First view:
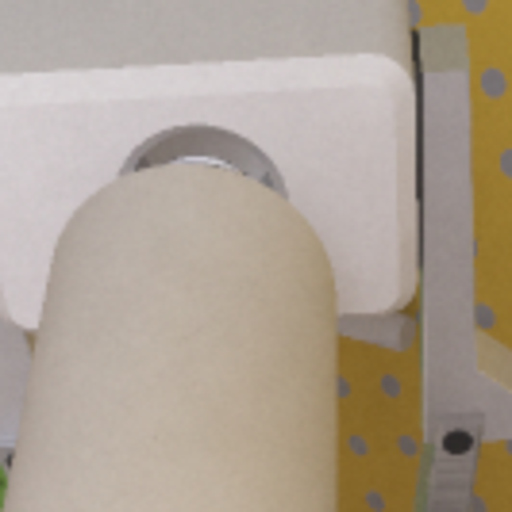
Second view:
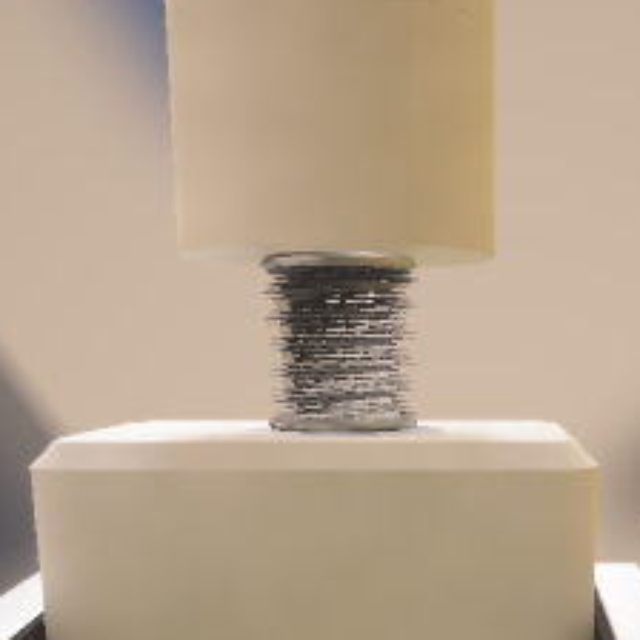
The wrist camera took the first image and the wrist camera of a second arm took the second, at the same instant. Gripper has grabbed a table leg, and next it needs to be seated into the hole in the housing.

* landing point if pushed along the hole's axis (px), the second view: (343, 430)
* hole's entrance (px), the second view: (345, 429)
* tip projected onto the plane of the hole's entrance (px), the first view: (201, 213)
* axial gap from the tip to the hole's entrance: 0 mm
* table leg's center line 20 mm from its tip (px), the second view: (338, 225)
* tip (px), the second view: (343, 428)
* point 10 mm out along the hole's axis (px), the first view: (197, 256)
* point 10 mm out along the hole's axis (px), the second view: (342, 331)
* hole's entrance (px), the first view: (201, 208)
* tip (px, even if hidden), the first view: (201, 214)
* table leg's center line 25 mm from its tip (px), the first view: (189, 340)
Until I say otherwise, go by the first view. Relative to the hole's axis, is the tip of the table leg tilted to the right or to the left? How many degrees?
0°
